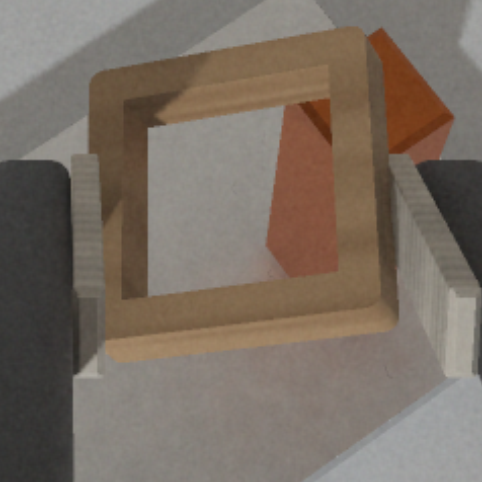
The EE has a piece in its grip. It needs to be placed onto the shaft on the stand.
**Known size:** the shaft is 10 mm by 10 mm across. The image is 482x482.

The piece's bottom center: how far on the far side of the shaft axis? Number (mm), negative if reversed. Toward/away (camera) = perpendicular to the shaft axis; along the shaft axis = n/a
-13.4
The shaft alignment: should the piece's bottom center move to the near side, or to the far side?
far side
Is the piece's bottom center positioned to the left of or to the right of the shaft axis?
left
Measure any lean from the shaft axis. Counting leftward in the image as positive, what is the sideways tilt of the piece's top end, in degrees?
21°
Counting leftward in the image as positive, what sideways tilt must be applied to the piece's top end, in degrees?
-21°
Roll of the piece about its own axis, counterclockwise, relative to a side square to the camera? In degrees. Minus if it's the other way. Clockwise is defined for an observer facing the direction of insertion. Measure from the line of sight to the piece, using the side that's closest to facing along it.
-35
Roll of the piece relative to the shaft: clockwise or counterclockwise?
clockwise
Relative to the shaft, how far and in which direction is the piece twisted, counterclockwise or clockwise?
It's twisted 33° clockwise.
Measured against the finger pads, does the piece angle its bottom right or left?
right
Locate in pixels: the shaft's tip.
[371, 100]
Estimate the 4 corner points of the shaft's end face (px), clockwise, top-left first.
[299, 88], [380, 34], [444, 112], [361, 168]
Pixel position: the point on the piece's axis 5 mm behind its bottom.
[227, 183]
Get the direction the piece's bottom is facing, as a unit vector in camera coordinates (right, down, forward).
[0.40, 0.46, 0.79]
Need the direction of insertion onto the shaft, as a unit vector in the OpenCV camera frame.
[0.06, 0.40, 0.92]
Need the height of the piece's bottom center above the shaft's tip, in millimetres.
6.7 mm
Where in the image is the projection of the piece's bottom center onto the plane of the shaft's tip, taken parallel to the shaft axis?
[246, 232]
